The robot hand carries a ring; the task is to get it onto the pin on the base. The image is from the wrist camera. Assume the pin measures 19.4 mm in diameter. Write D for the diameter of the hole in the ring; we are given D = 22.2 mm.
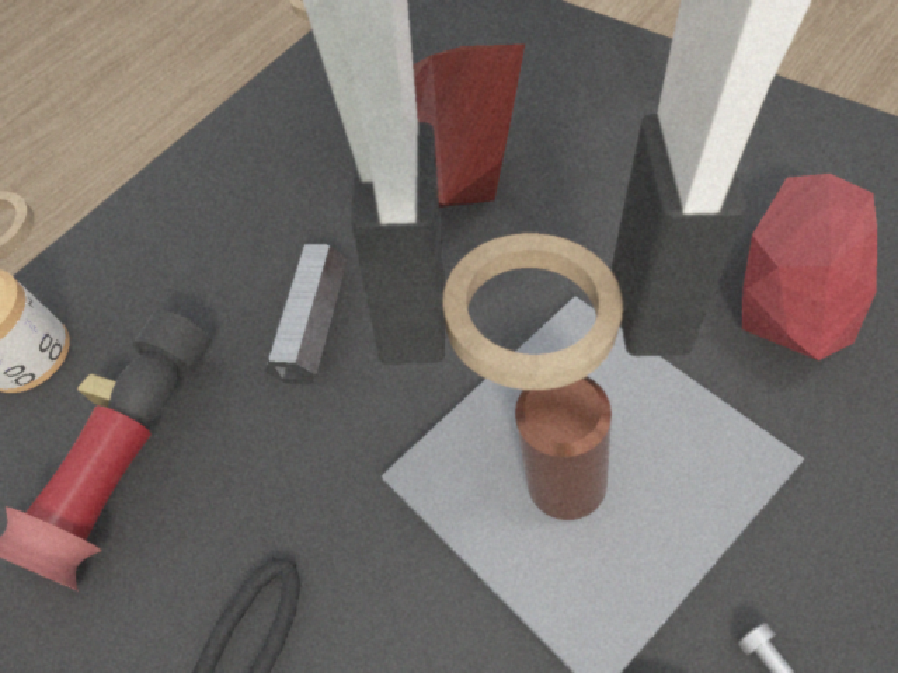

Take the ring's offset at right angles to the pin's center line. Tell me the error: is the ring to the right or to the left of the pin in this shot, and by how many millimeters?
To the left, 4.4 millimeters
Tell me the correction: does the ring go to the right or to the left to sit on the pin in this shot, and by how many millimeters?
To the right, 4.4 millimeters
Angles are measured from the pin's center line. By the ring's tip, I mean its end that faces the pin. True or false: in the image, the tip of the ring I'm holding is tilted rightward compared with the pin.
False
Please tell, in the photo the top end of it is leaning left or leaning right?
right
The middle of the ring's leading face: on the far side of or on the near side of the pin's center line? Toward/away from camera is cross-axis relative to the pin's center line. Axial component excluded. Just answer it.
far side
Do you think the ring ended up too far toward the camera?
No
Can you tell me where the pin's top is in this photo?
(562, 407)
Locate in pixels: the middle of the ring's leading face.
(530, 316)
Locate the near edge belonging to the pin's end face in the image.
(565, 443)
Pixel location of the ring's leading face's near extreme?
(536, 390)
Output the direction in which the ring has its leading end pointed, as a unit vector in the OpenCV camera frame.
[0.03, 0.58, 0.81]
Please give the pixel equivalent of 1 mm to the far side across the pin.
4.5
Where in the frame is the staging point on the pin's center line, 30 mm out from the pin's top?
(557, 327)
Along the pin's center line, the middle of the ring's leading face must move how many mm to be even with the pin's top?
28.6 mm
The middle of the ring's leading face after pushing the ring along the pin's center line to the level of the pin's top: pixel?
(539, 393)
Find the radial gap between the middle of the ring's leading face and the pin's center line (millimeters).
5.6 mm
